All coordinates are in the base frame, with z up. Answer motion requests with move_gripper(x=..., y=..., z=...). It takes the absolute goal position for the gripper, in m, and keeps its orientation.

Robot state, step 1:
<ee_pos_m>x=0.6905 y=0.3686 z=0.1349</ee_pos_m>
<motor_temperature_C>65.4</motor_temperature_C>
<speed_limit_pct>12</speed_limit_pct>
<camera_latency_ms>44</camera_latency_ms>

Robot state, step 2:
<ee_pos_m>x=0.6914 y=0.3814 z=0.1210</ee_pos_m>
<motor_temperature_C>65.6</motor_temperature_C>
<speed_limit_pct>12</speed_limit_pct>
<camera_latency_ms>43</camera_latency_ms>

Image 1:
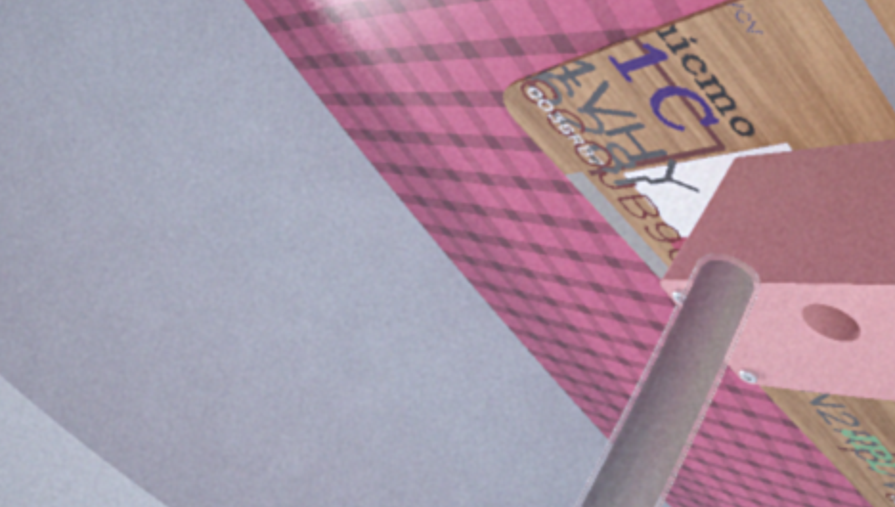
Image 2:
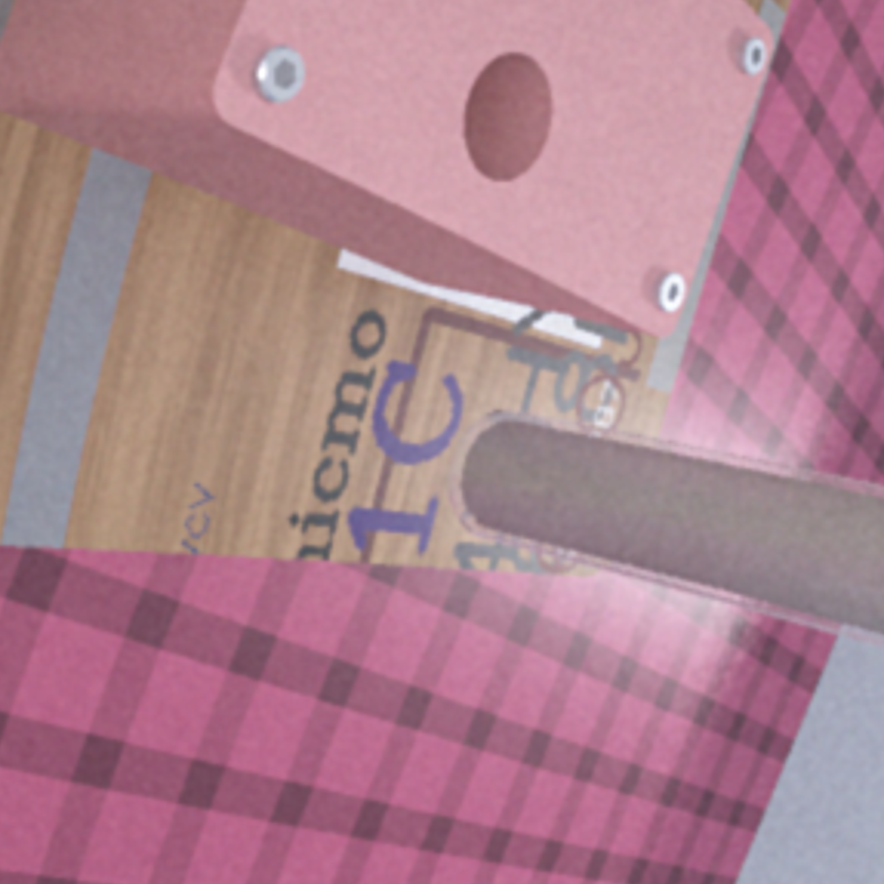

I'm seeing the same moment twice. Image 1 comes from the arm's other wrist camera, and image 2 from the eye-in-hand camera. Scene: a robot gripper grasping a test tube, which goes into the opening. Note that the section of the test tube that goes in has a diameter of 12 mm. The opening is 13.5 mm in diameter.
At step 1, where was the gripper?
x=0.6905 y=0.3686 z=0.1349
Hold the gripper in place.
move_gripper(x=0.6914, y=0.3814, z=0.1210)
